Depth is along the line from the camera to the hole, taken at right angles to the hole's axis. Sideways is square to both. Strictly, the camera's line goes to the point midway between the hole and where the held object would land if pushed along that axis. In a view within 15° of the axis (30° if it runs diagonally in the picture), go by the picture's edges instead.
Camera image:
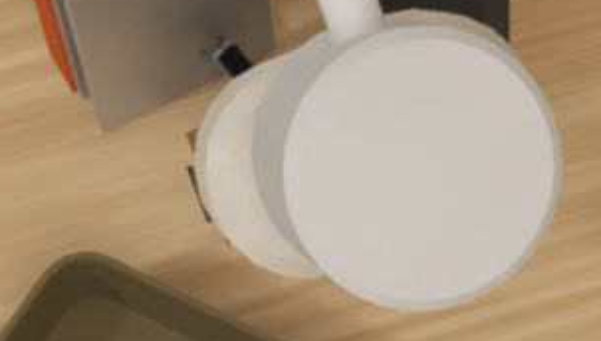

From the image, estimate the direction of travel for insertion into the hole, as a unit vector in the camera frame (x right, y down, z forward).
[-0.47, -0.68, 0.57]
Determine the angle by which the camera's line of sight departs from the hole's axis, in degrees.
56
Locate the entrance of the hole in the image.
(214,48)
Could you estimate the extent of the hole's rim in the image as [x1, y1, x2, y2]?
[203, 38, 226, 58]
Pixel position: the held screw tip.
(227,51)
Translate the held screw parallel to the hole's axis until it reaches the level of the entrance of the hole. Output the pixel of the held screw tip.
(222,44)
